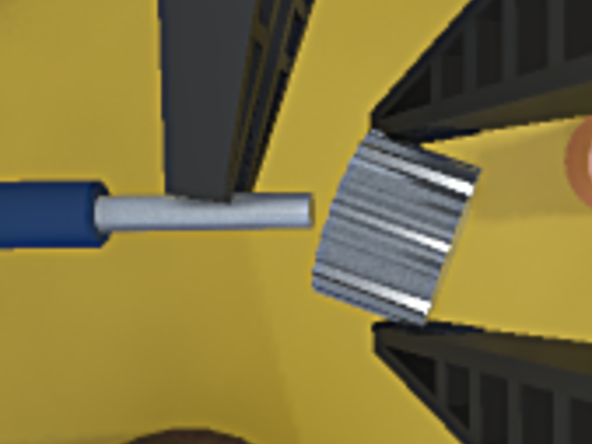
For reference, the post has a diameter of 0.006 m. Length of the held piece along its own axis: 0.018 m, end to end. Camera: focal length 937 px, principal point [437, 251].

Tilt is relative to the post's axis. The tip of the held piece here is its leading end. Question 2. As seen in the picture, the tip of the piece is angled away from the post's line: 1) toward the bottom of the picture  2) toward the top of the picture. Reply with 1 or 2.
2
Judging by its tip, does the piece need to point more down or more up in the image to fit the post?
down
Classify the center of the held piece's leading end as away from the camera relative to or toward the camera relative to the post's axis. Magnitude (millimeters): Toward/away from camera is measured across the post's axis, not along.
Can't tell exactly from this view: somewhere between 10.0 mm toward and 4.0 mm away. I'd look again from closer, or from another side.
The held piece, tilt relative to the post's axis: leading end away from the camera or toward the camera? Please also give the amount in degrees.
Away, 2.2 degrees
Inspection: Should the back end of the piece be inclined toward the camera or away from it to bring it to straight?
The back end should be inclined 2.2° away from the camera.
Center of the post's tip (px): [312, 210]
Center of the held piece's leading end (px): [345, 211]
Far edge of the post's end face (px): [315, 210]
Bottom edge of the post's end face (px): [312, 229]
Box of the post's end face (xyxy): [308, 191, 315, 229]
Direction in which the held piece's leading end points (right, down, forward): [-0.94, -0.34, 0.06]
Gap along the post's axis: 5.1 mm
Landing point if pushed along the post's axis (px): [313, 211]
